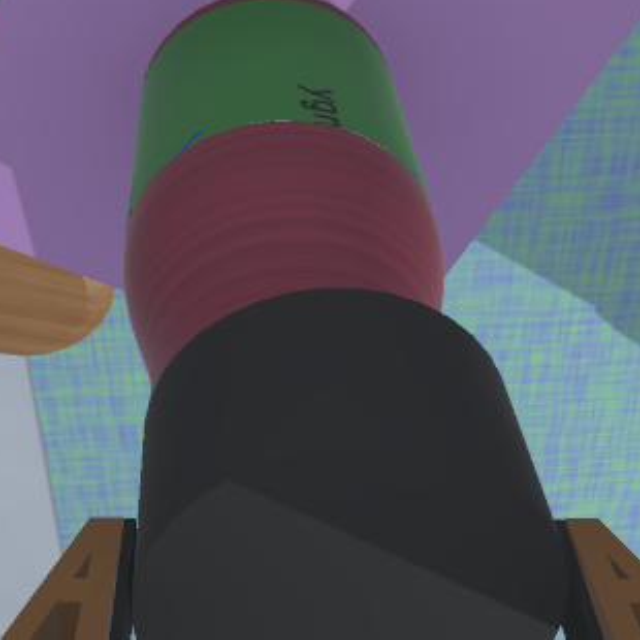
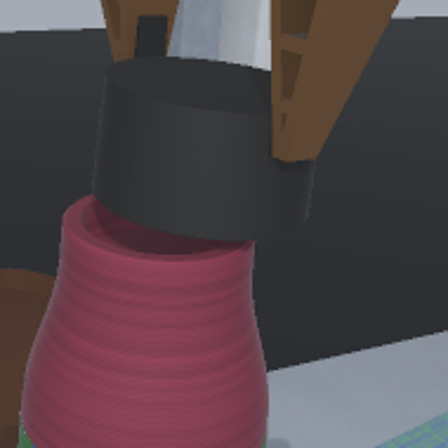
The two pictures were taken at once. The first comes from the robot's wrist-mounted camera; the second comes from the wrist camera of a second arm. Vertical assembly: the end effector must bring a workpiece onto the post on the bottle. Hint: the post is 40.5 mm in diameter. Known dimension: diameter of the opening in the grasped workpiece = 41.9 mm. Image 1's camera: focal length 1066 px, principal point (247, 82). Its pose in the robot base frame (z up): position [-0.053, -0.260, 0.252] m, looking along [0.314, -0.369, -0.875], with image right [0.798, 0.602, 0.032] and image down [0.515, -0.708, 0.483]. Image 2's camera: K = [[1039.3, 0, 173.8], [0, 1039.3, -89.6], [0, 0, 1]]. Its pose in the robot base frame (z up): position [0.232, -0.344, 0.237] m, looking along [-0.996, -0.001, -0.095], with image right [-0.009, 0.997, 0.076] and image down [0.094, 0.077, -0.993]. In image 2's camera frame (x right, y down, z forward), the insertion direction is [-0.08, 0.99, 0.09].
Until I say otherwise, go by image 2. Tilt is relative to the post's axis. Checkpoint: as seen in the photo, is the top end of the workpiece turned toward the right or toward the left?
right
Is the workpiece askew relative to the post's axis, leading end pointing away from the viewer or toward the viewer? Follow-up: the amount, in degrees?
Toward, 2°
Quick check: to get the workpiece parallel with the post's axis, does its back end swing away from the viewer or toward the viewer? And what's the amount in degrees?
Toward, 2°
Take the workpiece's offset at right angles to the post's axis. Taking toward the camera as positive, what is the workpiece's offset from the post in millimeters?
-2.9 mm
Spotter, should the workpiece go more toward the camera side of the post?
Yes
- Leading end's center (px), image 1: (326, 434)
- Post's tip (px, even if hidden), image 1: (300, 452)
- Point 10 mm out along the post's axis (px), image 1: (306, 515)
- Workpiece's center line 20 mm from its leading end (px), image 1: (345, 570)
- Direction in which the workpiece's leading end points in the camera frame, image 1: [-0.04, -0.44, 0.90]
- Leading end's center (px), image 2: (199, 198)
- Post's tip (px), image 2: (159, 220)
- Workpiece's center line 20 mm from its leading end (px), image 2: (211, 105)
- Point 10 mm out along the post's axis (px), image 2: (163, 174)
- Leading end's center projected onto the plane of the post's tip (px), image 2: (198, 218)
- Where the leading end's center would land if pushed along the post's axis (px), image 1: (323, 407)
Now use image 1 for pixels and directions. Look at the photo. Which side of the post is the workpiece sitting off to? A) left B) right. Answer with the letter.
B
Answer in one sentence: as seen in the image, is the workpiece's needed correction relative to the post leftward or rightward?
Its needed correction is leftward.
